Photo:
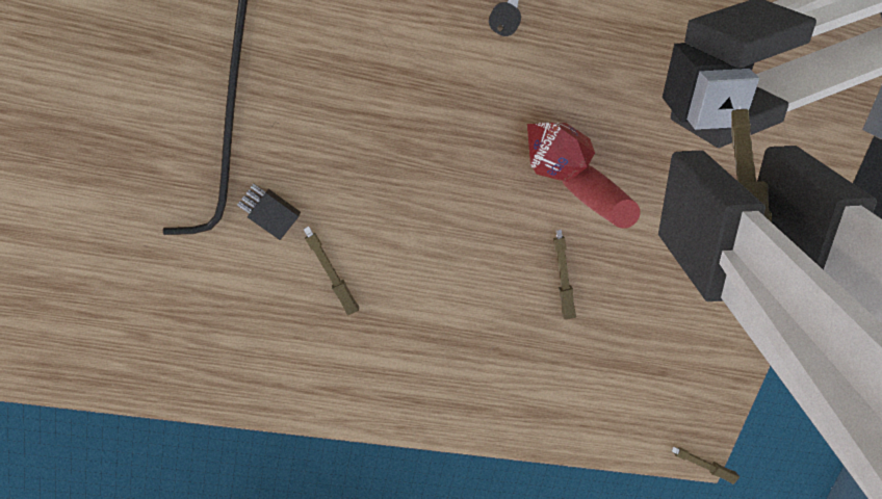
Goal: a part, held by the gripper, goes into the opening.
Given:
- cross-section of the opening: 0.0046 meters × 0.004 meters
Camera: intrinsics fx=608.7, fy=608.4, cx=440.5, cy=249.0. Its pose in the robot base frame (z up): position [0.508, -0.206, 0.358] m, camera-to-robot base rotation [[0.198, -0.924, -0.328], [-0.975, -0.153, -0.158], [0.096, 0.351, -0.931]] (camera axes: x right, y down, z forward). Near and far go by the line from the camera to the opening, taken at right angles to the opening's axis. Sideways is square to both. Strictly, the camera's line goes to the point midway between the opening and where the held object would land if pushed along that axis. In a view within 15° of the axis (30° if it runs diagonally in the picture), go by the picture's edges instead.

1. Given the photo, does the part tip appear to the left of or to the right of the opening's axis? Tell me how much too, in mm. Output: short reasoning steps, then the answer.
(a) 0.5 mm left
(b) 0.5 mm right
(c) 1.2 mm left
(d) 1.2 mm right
Leading end at (738, 111), opening at (726, 105)
Gap along the axis ≈ 6.2 mm
Pushed straight in, it lands at (729, 101)
Its miss has a component of 4.4 px to the right
Scale that way ≈ 3.63 px/mm
Offset = 4.4 / 3.63 = 1.2 mm
So: d

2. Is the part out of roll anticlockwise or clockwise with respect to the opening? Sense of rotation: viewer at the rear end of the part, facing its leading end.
anticlockwise

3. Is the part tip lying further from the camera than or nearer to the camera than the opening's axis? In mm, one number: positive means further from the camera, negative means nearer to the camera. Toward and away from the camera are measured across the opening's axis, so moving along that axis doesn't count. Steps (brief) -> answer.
Leading end at (738, 111), opening at (726, 105)
Gap along the axis ≈ 6.2 mm
Pushed straight in, it lands at (729, 101)
Its miss has a component of 0.6 px nearer to the camera
Scale that way ≈ 2.54 px/mm
Offset = 0.6 / 2.54 = 0.2 mm
So: -0.2

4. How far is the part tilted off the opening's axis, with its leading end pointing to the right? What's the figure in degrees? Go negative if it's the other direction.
14

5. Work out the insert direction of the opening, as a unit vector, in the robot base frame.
[0.34, 0.05, -0.94]

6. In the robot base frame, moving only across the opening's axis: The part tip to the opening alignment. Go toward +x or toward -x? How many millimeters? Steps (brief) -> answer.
Move to the right ≈ -1.2 mm, along [0.84, -0.48, 0.27]
Move further from the camera ≈ 0.2 mm, along [-0.43, -0.88, -0.20]
x: -1.2 × 0.84 + 0.2 × -0.43 = -1.1 mm
So: 1.1 mm -x

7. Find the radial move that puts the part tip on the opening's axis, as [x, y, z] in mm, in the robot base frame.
[-1.1, 0.4, -0.4]

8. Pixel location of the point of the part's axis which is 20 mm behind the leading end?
(742, 144)

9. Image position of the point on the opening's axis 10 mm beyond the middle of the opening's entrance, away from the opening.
(741, 120)

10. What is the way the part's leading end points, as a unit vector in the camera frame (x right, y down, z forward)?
[0.30, -0.62, 0.72]

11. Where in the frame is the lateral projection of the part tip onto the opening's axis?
(735, 114)
